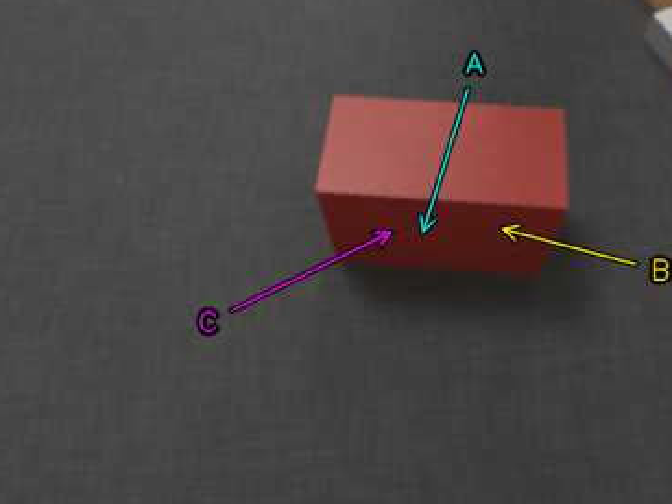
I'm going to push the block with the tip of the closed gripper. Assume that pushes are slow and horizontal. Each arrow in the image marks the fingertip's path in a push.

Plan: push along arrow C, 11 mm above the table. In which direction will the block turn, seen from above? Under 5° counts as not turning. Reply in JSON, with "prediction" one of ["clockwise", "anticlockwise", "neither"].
{"prediction": "clockwise"}
